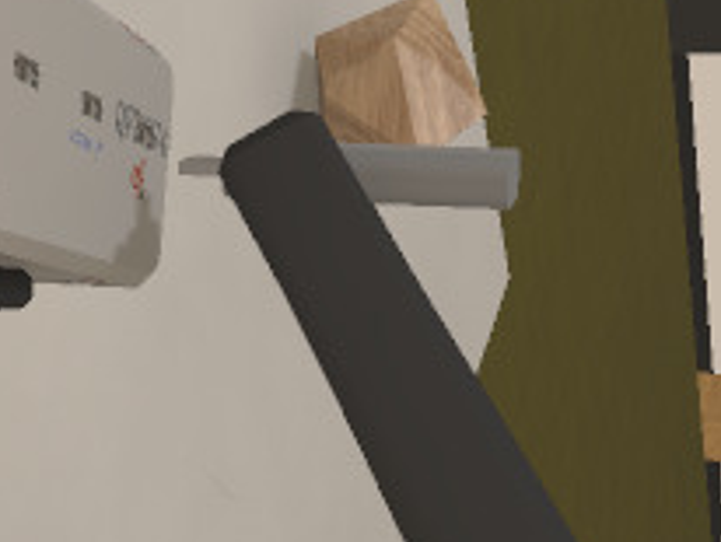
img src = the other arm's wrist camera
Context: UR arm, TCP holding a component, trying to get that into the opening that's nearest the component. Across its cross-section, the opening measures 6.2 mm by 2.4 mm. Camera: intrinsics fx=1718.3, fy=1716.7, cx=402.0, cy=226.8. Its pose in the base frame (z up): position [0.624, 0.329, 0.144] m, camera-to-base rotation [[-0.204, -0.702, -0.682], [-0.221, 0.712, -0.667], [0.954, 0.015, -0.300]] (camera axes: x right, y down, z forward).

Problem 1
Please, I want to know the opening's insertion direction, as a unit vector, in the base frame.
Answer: [0.12, 0.07, -0.99]
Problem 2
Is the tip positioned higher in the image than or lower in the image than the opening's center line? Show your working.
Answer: Tip at (184, 165), opening at (146, 135)
Gap along the axis ≈ 5.0 mm
Pushed straight in, it lands at (143, 163)
Its miss has a component of 27.5 px down in the image
Scale that way ≈ 8.5 px/mm
Offset = 27.5 / 8.5 = 3.2 mm
Answer: lower
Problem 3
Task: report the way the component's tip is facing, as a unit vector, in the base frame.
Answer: [0.12, 0.07, -0.99]
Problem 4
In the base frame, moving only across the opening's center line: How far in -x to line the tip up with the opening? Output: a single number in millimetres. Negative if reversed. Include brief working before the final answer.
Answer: Move down in the image ≈ -3.2 mm, along [-0.72, 0.69, -0.04]
Move away from the camera ≈ 0.5 mm, along [-0.68, -0.72, -0.14]
x: -3.2 × -0.72 + 0.5 × -0.68 = 2.0 mm
Answer: -2.0
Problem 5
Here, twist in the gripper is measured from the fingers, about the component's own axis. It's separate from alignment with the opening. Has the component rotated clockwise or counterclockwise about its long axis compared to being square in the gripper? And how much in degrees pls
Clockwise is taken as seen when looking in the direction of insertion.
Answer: Unclear from this view: probably between 18° counterclockwise and 53° counterclockwise. A closer look or another angle would help.
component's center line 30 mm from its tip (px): (437, 175)
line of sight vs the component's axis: 73°
